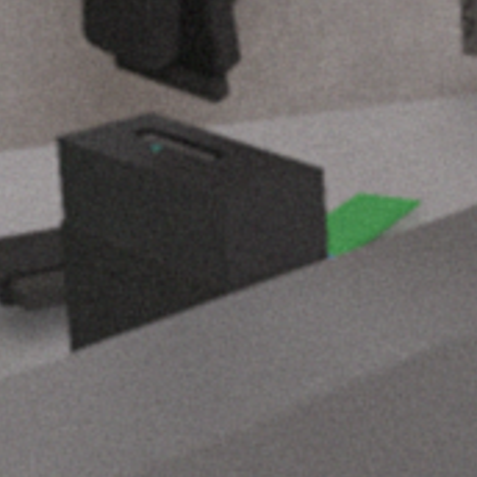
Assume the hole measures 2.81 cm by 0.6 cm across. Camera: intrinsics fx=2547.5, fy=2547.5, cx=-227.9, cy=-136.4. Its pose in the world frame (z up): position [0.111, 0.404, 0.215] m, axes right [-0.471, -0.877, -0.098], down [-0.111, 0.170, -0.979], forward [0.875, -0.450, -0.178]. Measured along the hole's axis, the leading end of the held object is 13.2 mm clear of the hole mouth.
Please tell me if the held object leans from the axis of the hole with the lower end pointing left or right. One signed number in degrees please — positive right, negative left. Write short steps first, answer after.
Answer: Lower end at (171, 79)
10 mm back along its center line: (165, 41)
If it were straight, that would be at (168, 32)
The difference has a component of 3.7 px left
At about 4.91 px/mm, that's 3.7 / 4.91 = 0.8 mm
Its upper end leans asin(0.8 / 10) = 5° that way, so its lower end points right
Final answer: 5
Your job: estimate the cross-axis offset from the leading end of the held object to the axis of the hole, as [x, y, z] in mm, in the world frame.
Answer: [-1.4, 0.5, 0.0]
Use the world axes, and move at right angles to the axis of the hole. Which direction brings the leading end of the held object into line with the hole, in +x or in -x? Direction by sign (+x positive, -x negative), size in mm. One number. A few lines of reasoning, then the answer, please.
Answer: Move right ≈ 0.5 mm, along [-0.59, -0.81, 0.00]
Move away from the camera ≈ -1.4 mm, along [0.81, -0.59, 0.00]
x: 0.5 × -0.59 + -1.4 × 0.81 = -1.4 mm
Final answer: -1.4
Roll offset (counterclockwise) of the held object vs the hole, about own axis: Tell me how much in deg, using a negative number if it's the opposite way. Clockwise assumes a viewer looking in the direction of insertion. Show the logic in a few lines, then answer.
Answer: Across its lower end, its midline runs from (119, 60) to (226, 99)
Matched to the hole, that would run from (130, 52) to (214, 107)
So it's rolled about 14° counterclockwise
Final answer: 14
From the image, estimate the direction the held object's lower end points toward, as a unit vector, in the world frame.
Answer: [0.25, -0.27, -0.93]
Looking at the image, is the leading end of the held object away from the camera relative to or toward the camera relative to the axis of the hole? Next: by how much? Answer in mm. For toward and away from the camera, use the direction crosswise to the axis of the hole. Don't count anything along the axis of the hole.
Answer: away, 1.4 mm
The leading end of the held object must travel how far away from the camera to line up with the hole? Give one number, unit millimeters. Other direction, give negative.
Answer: -1.4
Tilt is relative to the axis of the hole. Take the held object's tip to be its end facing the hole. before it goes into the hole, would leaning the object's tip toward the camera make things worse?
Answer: no
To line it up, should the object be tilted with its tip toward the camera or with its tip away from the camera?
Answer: Tilt it 21° with its tip toward the camera.
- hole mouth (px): (178, 142)
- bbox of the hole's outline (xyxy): [131, 127, 228, 159]
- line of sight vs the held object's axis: 53 degrees
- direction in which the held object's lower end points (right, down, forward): [0.21, 0.84, 0.51]
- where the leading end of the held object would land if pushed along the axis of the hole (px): (176, 141)
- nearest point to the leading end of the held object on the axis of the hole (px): (174, 81)
